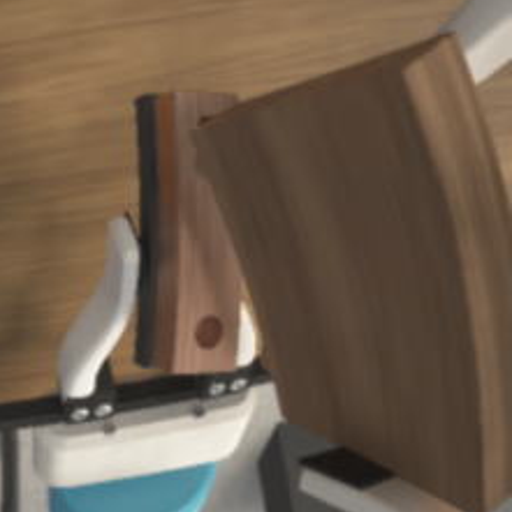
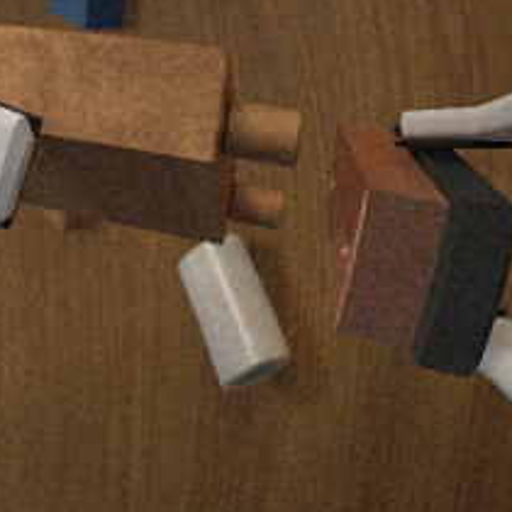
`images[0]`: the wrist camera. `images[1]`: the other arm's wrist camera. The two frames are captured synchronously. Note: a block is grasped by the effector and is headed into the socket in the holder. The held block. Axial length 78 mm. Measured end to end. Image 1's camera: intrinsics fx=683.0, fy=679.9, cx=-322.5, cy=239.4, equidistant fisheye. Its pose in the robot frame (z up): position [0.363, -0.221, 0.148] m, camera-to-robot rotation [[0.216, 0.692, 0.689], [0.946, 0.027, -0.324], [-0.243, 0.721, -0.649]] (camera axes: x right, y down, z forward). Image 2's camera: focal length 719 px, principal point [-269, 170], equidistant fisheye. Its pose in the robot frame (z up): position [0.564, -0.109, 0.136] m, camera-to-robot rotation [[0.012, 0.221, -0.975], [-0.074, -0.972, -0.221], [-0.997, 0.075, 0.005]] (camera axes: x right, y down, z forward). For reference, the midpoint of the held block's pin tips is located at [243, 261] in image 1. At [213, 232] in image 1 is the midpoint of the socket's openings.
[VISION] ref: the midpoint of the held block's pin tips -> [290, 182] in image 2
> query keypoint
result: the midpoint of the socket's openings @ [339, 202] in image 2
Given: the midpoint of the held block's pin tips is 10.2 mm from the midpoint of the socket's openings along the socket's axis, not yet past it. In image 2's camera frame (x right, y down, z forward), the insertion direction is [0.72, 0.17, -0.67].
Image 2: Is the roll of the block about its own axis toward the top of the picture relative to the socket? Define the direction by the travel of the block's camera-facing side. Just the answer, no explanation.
Yes
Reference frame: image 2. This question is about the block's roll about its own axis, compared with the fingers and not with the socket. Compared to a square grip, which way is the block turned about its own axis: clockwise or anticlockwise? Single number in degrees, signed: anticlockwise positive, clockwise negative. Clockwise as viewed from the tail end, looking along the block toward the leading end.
25
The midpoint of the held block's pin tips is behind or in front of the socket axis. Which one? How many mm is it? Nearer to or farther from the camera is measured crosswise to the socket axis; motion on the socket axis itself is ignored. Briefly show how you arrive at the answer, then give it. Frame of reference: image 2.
Image 2: leading end at [290, 182], socket at [339, 202]
Image 1: leading end at [243, 261], socket at [213, 232]
Let g be the gap along the axis, d the offset away from image 2's camera, and s the offset downward in image 2
s ≈ -1.7 mm
In image 2 it looks 9.5 mm out along the axis: 1.0 g + 0.1 d = 9.5
In image 1 it looks 6.2 mm across the axis (down is positive): -0.97 d + 0.23 s = 6.2
Solving: g = 10.2 mm, d = -6.8 mm
Answer: In front, 6.8 mm
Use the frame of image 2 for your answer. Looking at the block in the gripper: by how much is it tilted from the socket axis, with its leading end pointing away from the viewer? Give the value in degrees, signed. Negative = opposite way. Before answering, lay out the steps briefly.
If it were straight, the block would be seen about 89° from end-on
It's seen about 89° from end-on
Its tail end leans 89 - 89 = 0°
Answer: 0
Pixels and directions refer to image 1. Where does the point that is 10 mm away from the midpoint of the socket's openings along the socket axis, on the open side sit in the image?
[233, 233]
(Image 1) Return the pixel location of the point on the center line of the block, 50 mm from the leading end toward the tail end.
[381, 276]
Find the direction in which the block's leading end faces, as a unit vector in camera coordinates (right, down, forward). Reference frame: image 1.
[0.26, -0.02, 0.97]
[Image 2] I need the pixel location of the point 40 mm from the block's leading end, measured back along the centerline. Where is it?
[78, 144]
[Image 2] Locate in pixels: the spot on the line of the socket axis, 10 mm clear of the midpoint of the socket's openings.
[288, 192]
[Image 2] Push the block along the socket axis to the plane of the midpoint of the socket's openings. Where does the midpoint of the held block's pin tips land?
[345, 193]
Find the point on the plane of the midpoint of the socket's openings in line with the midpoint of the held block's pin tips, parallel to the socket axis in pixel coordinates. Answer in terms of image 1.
[222, 258]
